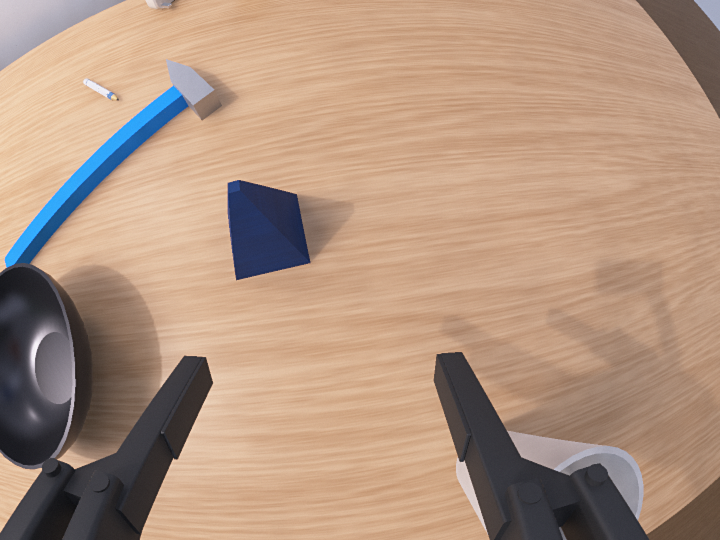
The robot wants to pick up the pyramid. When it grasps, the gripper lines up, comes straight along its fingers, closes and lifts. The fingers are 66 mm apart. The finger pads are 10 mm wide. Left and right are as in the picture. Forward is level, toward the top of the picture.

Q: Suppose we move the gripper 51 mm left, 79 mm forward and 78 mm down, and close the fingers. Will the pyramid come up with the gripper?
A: No.

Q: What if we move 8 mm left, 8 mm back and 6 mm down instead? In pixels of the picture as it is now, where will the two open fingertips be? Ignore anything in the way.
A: (194, 392) and (403, 394)

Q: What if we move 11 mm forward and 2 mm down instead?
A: (213, 333) and (432, 329)

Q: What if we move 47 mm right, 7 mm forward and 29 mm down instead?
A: (364, 354) and (529, 342)

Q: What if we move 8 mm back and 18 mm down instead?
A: (229, 392) and (423, 390)

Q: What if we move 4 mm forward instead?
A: (210, 355) and (434, 352)

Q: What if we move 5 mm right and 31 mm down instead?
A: (253, 369) and (429, 365)

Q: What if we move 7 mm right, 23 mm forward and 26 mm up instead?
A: (199, 273) and (484, 265)

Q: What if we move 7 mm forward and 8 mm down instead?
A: (220, 346) and (428, 343)
